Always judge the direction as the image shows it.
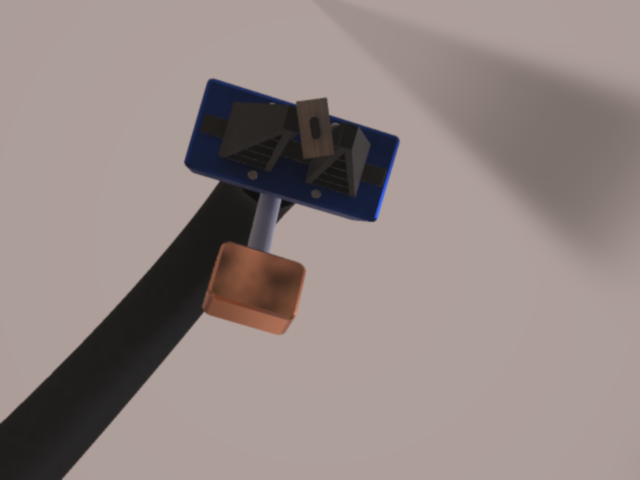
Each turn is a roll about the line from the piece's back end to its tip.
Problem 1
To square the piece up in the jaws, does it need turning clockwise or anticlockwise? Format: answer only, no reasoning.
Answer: Clockwise
